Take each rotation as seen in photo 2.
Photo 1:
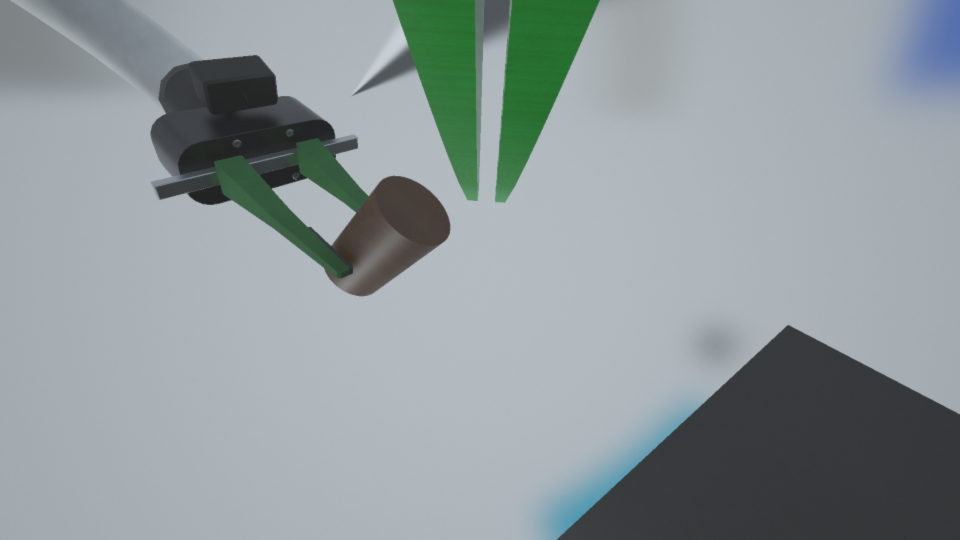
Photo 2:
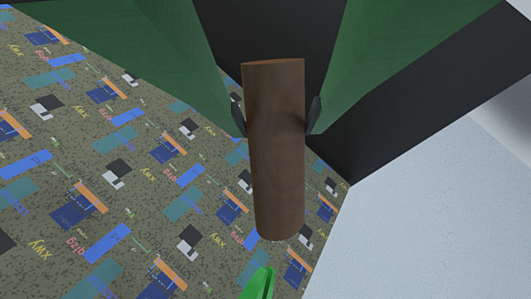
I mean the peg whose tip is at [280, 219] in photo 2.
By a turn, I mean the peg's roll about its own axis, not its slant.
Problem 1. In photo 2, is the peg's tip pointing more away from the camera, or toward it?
Away
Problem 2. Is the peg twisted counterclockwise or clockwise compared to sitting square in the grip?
Clockwise
